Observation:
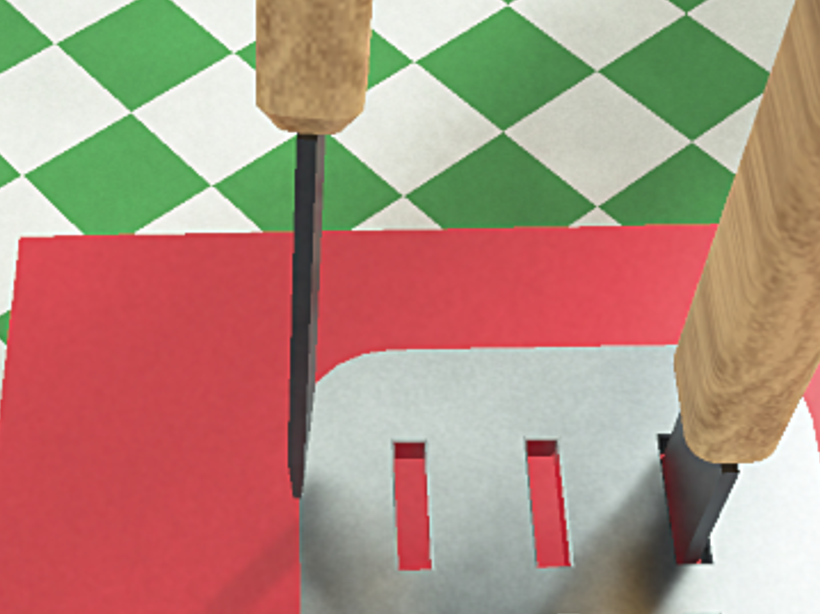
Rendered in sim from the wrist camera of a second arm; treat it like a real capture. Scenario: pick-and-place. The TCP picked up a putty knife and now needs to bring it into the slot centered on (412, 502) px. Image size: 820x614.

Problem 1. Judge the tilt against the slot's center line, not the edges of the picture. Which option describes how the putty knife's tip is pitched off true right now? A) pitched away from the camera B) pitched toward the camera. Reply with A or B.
B
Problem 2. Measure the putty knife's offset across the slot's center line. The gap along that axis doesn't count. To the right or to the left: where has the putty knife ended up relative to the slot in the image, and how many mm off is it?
To the left, 14 mm
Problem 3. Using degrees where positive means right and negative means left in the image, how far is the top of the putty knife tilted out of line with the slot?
3°
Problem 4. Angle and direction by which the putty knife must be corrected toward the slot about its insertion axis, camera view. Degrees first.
5° counterclockwise
